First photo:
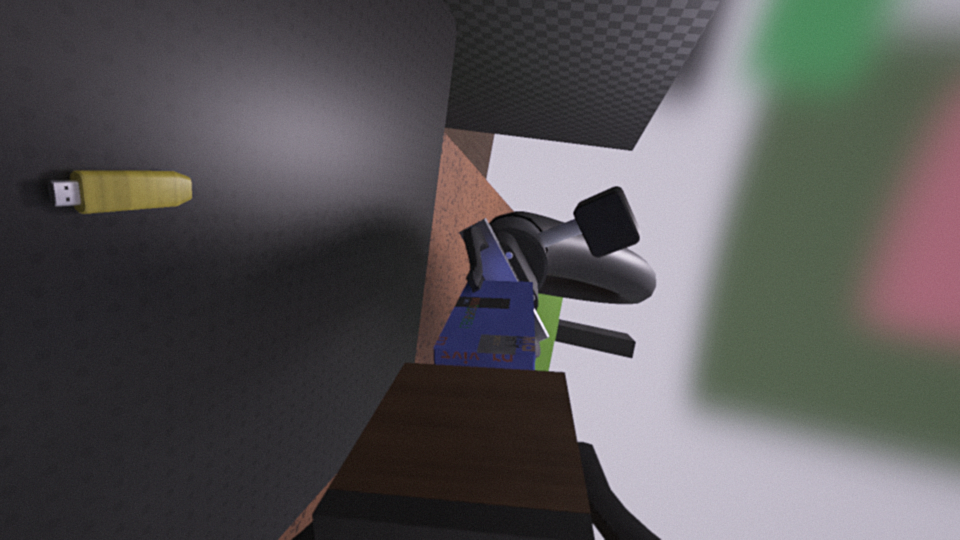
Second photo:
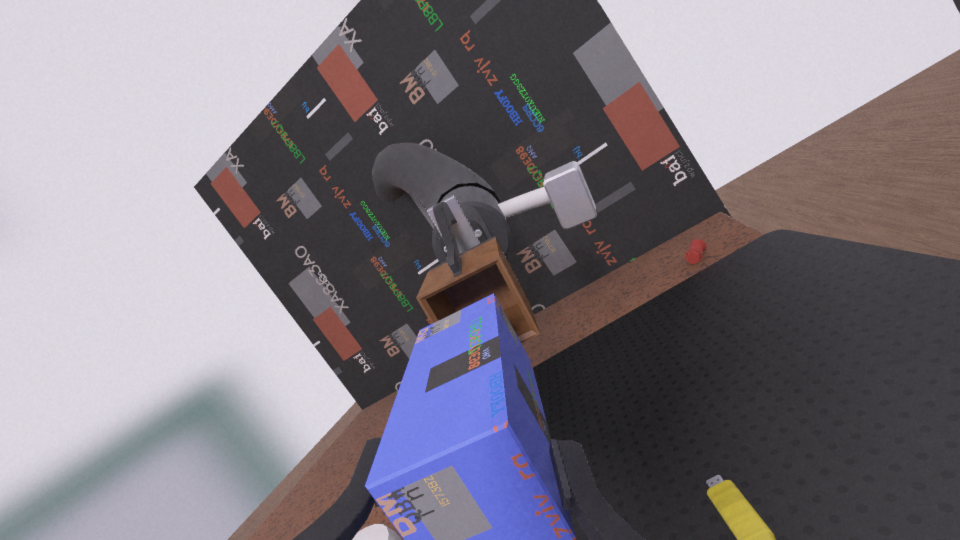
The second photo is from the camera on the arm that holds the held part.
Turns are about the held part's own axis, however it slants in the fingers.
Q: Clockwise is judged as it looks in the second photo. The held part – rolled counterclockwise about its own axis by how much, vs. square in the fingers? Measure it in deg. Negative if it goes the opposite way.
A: 29
